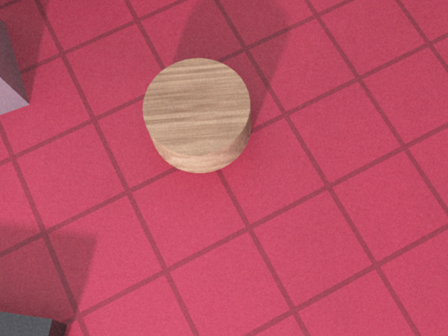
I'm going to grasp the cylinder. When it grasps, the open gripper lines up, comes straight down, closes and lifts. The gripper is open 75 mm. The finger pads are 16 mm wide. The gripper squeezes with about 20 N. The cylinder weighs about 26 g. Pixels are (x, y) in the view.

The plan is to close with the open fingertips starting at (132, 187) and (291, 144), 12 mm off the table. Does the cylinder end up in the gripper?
No
